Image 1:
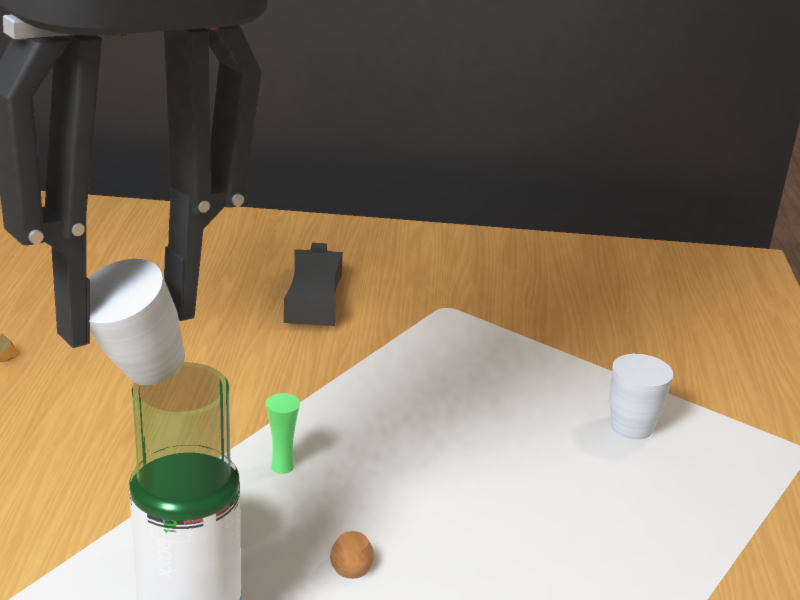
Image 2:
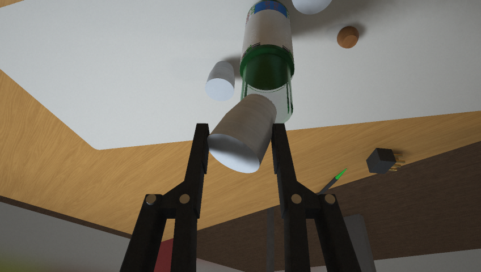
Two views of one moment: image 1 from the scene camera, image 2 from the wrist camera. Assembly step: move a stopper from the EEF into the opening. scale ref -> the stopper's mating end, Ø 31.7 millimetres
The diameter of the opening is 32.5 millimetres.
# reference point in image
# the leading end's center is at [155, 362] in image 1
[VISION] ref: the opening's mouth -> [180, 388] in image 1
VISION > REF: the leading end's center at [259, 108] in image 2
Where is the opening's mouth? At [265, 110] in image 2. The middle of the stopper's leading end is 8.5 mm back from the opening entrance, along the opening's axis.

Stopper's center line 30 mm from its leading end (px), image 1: [128, 308]
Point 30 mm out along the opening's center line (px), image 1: [177, 322]
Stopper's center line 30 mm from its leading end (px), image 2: [239, 141]
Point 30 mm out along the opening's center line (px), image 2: [265, 144]
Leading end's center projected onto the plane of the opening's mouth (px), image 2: [259, 99]
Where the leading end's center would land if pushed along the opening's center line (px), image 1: [156, 380]

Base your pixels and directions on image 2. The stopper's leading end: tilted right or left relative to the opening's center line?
Right

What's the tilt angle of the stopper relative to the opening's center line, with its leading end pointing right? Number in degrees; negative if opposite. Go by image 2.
21

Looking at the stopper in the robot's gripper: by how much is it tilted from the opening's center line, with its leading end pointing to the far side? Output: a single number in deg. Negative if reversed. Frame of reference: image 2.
0

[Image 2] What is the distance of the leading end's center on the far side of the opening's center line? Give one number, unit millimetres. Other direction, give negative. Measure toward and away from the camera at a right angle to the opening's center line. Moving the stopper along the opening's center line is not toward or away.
-10.3

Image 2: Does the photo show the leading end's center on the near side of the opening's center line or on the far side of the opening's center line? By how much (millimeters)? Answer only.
Near side, 10.3 mm

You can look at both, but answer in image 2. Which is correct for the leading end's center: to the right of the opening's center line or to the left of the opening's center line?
Left

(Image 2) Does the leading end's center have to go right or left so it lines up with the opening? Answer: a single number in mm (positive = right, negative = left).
4.3
